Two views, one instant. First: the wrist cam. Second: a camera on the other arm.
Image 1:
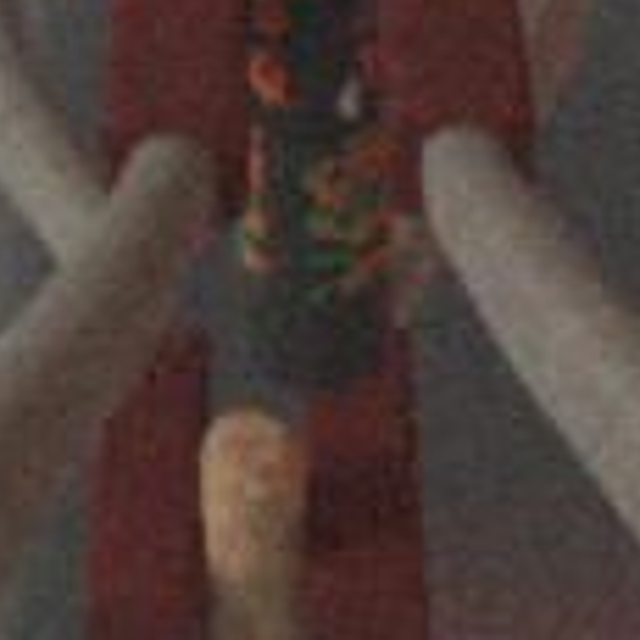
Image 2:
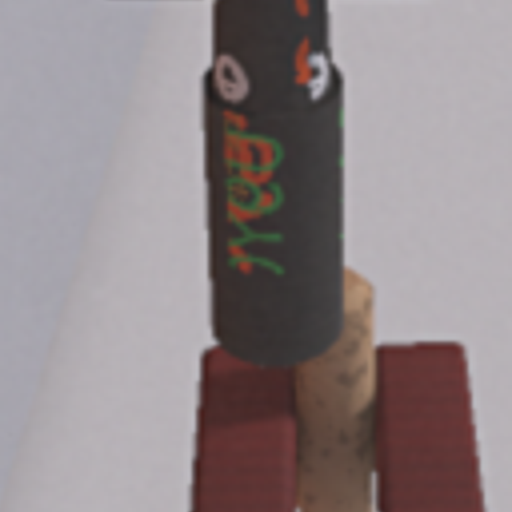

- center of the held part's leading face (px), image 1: x=317, y=333
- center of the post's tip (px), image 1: x=251, y=442
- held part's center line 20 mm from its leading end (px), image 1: x=313, y=132
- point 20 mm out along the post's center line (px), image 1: x=245, y=260
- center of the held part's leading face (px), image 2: x=277, y=326
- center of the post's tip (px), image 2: x=333, y=279
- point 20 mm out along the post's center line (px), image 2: x=332, y=80
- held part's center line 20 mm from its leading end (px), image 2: x=273, y=129
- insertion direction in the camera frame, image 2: [0.00, 0.93, 0.36]
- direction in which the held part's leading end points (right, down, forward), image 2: [-0.01, 0.90, 0.44]
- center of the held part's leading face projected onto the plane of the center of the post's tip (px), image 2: x=277, y=332
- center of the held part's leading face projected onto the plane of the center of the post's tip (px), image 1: x=317, y=339

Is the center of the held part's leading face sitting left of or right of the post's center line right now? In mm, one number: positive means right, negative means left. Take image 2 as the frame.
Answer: -5.0

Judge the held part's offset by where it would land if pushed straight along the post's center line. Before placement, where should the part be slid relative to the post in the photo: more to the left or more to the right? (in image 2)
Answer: It should be slid more to the right.

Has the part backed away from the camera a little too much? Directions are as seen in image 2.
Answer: No

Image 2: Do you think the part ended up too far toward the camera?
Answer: Yes

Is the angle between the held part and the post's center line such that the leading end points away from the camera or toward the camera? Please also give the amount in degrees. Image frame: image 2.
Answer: 5° away

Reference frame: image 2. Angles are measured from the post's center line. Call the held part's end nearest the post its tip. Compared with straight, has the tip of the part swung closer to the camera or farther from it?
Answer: farther

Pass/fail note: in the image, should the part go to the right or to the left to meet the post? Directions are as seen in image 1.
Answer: To the left

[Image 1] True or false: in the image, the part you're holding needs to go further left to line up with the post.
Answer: True
